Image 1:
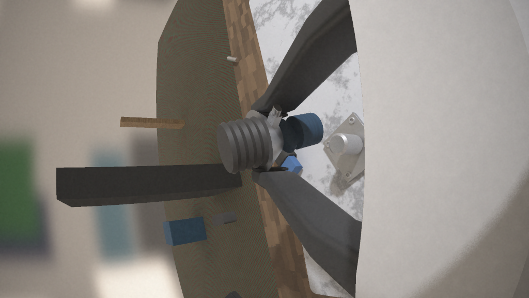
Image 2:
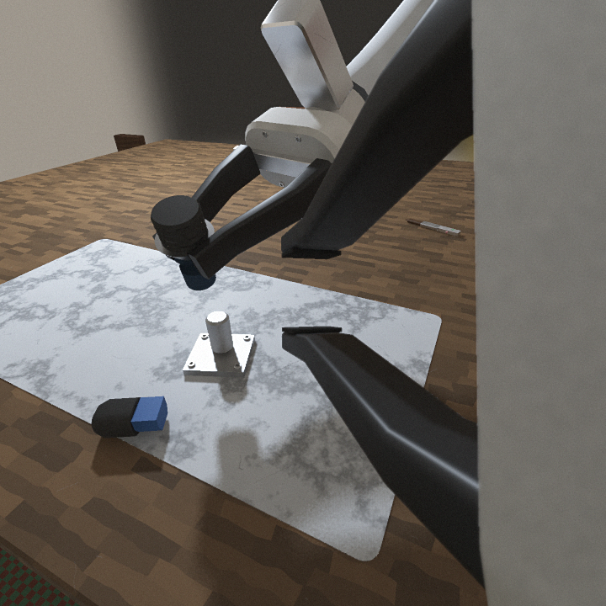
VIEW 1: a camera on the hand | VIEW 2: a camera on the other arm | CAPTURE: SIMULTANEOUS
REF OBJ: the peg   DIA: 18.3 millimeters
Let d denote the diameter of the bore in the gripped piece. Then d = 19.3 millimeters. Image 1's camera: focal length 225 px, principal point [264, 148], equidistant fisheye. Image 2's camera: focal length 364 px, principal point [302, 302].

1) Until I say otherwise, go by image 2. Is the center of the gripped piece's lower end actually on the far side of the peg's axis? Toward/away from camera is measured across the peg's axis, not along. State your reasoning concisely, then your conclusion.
Image 2: leading end at [201, 279], peg at [216, 316]
Image 1: leading end at [313, 128], peg at [336, 144]
Let g be the gap along the axis, d the offset away from image 2's camera, and s the offset to the right in image 2
s ≈ -6.1 mm
In image 2 it looks 29.5 mm out along the axis: 0.82 g + 0.57 d + 0.01 s = 29.5
In image 1 it looks -10.6 mm across the axis (down is positive): -0.89 d + 0.46 s = -10.6
Solving: g = 30.0 mm, d = 8.8 mm
Answer: Yes
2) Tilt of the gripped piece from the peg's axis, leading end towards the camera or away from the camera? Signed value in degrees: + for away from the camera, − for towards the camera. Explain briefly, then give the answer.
If it were straight, the gripped piece would be seen about 61° from end-on
It's seen about 43° from end-on
Its rear end leans 61 - 43 = 18° towards the camera, so its leading end points away from the camera
Answer: +18
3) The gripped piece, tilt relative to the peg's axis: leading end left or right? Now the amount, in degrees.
Right, 6°
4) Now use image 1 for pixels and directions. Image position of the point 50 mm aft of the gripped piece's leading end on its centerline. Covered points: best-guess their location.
[247, 143]
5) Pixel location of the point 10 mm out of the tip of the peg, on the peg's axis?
[330, 144]
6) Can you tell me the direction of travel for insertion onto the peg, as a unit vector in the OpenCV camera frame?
[0.77, 0.00, 0.64]
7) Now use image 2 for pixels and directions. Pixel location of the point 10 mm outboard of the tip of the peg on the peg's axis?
[214, 305]
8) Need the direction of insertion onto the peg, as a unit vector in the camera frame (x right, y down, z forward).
[0.02, 0.83, 0.56]
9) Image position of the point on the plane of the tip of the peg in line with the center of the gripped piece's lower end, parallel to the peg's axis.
[207, 311]
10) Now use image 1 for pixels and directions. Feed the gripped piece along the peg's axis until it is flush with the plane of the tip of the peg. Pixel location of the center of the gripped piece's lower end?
[335, 131]
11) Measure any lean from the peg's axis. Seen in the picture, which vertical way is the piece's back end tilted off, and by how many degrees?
Down, 14°
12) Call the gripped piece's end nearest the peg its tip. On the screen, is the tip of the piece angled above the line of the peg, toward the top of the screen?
Yes
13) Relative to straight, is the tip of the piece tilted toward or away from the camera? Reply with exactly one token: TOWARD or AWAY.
TOWARD
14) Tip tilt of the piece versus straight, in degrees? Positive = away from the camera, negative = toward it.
-13°
